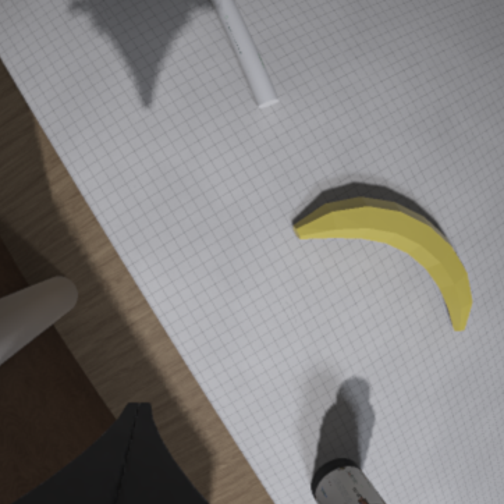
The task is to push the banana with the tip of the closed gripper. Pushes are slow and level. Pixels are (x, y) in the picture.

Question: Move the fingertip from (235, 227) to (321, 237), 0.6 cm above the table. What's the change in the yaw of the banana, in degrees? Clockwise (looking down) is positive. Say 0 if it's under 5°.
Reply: 0
